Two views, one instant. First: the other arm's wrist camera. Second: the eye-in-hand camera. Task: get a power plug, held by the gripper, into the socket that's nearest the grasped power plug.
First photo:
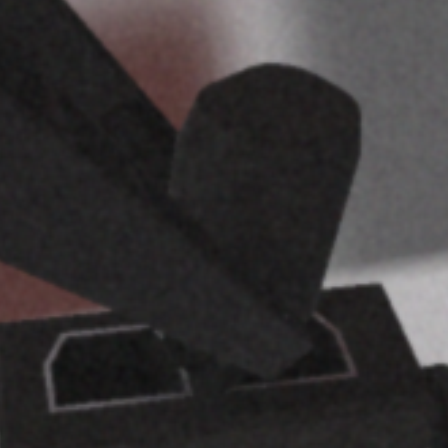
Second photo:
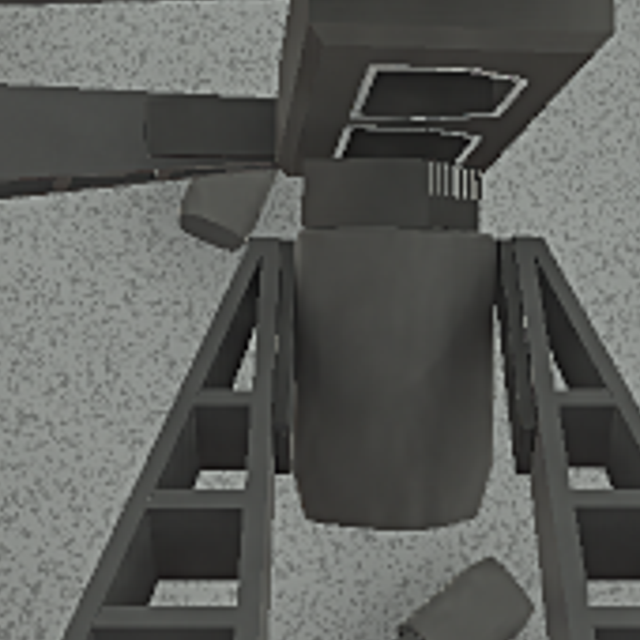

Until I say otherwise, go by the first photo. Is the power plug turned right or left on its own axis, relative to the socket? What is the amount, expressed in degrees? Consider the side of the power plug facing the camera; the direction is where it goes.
Right, 36.0 degrees
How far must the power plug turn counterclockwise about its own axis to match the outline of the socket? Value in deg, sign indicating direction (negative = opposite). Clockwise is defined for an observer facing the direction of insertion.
-36.0
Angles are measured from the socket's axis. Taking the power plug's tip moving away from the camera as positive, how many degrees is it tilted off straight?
-1.8°
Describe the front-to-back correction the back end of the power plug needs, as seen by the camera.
Leaning toward the camera
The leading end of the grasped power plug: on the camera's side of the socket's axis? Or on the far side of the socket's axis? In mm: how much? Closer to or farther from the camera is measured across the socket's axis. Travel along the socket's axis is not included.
Camera's side, 4.2 mm
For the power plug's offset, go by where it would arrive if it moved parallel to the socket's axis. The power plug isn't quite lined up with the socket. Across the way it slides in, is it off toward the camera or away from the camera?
toward
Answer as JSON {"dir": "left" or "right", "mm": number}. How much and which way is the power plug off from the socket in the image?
{"dir": "left", "mm": 8.1}
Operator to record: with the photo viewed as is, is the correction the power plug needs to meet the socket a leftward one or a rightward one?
Rightward
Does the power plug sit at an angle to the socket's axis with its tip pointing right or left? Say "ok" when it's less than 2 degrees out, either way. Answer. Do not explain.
Left
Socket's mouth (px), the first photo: (277, 346)
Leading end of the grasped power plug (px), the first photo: (226, 342)
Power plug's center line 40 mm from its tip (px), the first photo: (276, 117)
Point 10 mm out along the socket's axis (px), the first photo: (282, 299)
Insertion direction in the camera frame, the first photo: [-0.01, 0.70, 0.71]
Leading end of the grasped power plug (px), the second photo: (400, 164)
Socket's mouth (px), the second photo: (405, 148)
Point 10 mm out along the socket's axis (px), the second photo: (404, 226)
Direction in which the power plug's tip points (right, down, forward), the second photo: [0.02, -1.00, 0.02]
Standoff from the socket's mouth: 4.0 mm
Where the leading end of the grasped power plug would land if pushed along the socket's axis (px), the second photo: (400, 131)
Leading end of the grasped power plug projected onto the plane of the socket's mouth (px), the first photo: (225, 360)
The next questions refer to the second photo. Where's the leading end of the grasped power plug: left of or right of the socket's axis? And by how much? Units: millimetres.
Left, 0.6 mm
